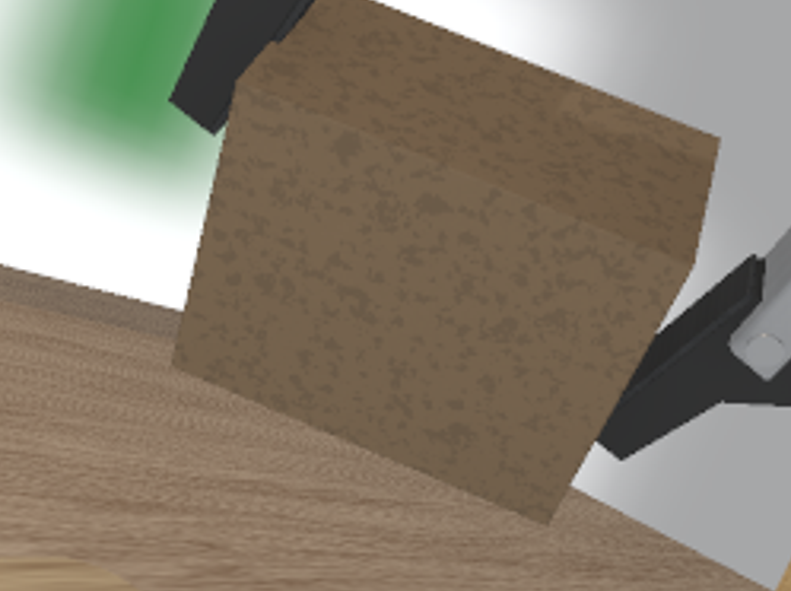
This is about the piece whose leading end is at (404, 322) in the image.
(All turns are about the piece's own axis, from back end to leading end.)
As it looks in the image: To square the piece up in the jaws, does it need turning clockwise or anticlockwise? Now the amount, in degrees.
19 degrees clockwise
